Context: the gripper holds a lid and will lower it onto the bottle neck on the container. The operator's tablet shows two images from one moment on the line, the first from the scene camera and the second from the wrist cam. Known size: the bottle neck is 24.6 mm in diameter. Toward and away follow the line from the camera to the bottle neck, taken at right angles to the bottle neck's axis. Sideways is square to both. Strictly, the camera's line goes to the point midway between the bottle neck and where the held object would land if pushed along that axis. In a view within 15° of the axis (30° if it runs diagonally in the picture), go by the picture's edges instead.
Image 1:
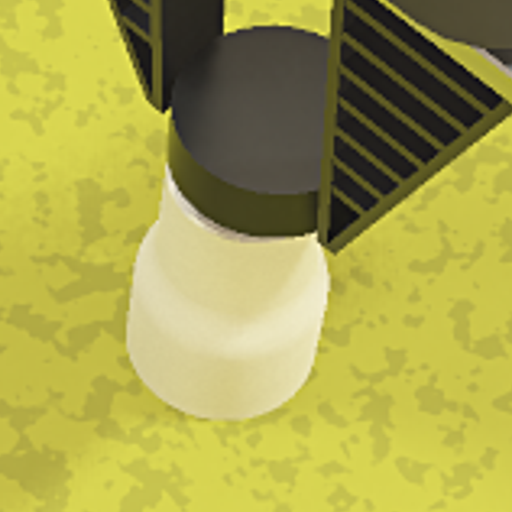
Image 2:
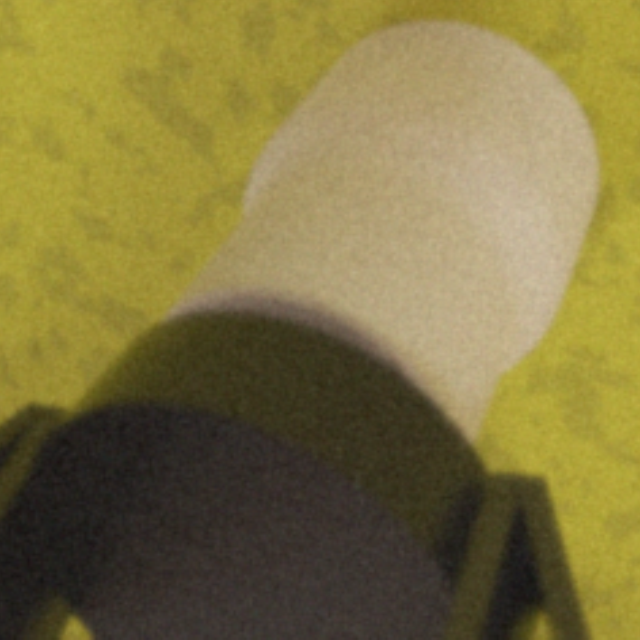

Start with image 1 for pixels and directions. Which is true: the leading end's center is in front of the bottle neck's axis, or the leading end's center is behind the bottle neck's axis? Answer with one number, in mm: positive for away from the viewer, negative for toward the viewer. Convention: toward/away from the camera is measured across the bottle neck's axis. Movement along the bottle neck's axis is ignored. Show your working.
Image 1: leading end at (270, 154), bottle neck at (250, 171)
Image 2: leading end at (296, 490), bottle neck at (292, 432)
Let g be the gap along the axis, d the offset away from image 1's camera, and s the offset to the right in image 1
s ≈ 2.4 mm
In image 1 it looks 2.9 mm out along the axis: 0.57 g + 0.82 d = 2.9
In image 2 it looks 3.5 mm out along the axis: 0.69 g - 0.3 d - 0.66 s = 3.5
Solving: g = 6.8 mm, d = -1.2 mm
Final answer: -1.2
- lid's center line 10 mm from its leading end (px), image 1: (276, 113)
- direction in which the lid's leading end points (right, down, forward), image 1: [0.03, 0.56, 0.83]
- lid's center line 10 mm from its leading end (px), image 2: (242, 582)
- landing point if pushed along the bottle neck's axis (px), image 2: (326, 434)
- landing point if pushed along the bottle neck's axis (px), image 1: (265, 181)
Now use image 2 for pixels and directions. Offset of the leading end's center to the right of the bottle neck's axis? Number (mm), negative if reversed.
2.2
